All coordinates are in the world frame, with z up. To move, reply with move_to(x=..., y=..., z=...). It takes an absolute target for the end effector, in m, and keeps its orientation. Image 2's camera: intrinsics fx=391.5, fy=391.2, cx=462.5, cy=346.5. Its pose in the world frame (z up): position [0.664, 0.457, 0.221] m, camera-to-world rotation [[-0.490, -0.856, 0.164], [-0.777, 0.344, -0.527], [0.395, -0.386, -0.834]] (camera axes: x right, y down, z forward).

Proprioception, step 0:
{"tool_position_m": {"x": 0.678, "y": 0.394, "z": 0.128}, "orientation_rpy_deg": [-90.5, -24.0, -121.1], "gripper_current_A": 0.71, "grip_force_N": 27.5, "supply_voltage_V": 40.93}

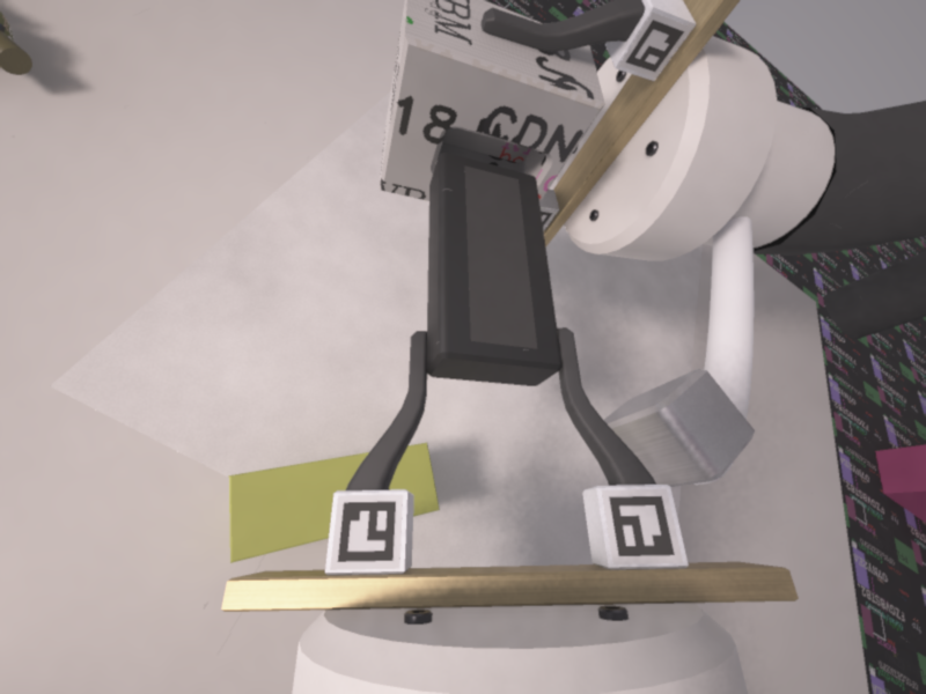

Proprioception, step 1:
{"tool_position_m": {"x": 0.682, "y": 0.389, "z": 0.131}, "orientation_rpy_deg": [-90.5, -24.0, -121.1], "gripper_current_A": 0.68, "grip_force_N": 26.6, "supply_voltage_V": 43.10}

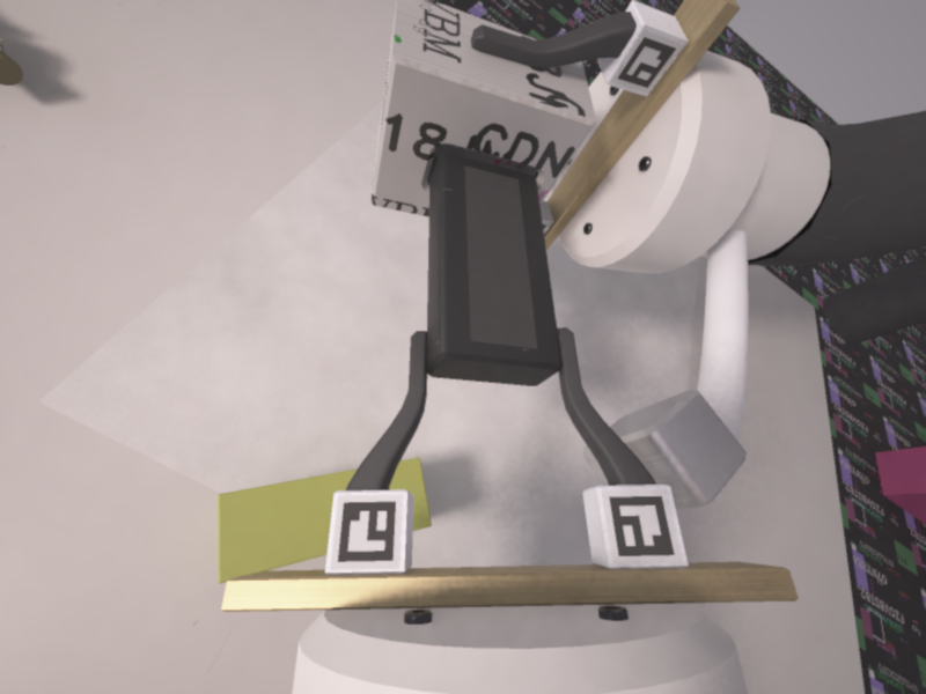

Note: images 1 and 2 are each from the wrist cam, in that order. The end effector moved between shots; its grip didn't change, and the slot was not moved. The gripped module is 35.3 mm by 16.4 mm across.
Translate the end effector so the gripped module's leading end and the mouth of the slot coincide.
move_to(x=0.682, y=0.389, z=0.131)
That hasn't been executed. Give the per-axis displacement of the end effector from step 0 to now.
{"x": 0.004, "y": -0.005, "z": 0.003}
